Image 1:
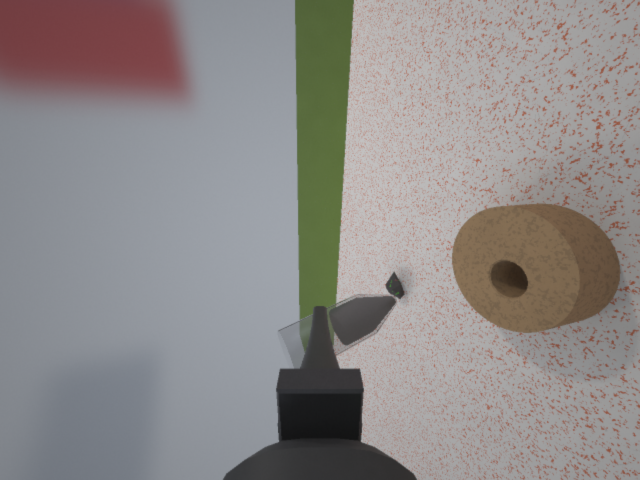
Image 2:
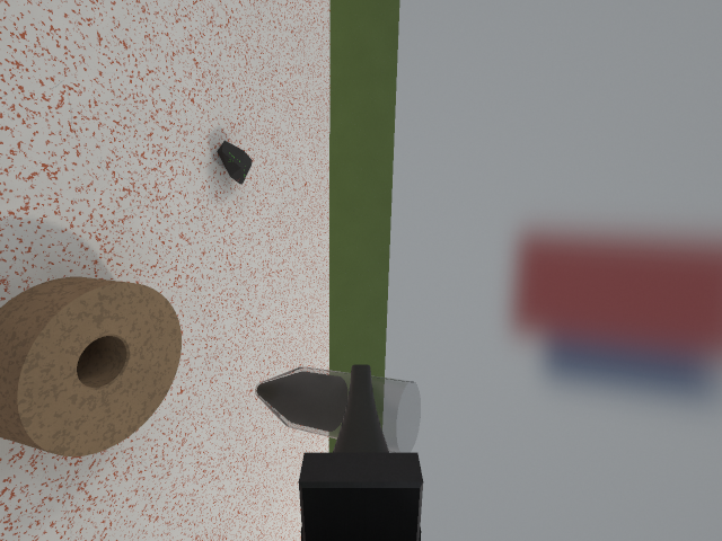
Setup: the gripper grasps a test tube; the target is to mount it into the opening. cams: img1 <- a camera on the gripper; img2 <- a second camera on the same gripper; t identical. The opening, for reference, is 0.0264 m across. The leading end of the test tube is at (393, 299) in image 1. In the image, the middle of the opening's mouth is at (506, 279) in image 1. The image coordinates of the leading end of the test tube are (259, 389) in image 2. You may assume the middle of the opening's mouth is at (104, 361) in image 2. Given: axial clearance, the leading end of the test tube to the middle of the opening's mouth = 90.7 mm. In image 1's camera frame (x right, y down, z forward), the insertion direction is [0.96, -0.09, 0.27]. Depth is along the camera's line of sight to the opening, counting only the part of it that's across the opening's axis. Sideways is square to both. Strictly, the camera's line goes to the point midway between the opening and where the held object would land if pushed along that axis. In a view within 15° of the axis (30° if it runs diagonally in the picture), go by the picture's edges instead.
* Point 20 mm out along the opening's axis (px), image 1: (484, 283)
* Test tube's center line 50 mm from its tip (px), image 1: (323, 335)
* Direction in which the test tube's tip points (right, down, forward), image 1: [0.88, -0.30, 0.37]
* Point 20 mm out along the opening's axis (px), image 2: (135, 367)
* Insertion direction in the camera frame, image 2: [-0.96, -0.08, 0.27]
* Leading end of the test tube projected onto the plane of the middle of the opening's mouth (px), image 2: (106, 359)
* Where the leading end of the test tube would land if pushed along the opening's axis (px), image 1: (505, 279)

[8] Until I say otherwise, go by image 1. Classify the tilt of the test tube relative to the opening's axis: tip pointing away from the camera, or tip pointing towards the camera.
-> Away

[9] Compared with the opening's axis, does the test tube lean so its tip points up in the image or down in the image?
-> Up

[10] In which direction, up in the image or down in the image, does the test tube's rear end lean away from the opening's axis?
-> Down

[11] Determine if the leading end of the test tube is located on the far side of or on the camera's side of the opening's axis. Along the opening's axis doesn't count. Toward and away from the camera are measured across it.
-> Far side

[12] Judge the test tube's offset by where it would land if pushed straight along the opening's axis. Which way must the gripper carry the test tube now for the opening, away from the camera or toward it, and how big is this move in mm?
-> Toward the camera, 1.3 mm.

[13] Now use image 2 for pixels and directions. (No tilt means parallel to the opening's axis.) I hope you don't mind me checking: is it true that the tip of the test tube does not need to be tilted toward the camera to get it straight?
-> No
